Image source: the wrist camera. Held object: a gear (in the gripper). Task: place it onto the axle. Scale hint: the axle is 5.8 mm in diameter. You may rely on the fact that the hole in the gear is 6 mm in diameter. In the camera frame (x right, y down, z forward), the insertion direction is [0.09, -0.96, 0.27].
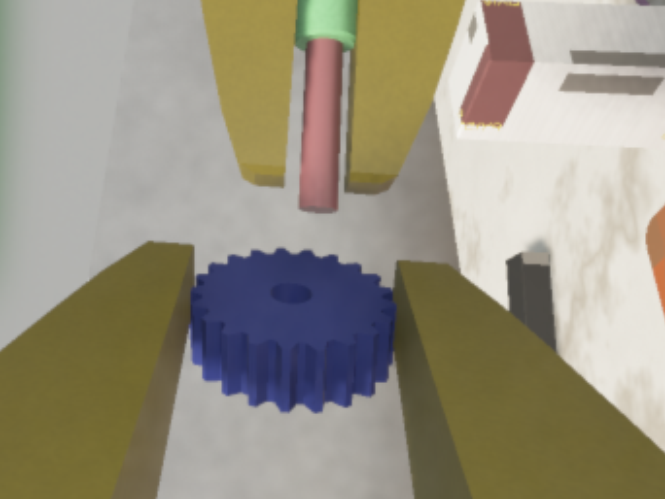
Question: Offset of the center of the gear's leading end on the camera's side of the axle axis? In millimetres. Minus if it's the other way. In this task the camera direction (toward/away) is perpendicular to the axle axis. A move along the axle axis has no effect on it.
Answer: 1.8
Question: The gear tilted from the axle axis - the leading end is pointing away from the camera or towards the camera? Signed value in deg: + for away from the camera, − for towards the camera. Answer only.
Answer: -34
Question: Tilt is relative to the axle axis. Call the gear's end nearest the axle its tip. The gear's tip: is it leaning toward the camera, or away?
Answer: toward
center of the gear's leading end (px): [291, 293]
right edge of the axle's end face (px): [337, 211]
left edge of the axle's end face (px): [298, 208]
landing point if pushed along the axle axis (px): [295, 206]
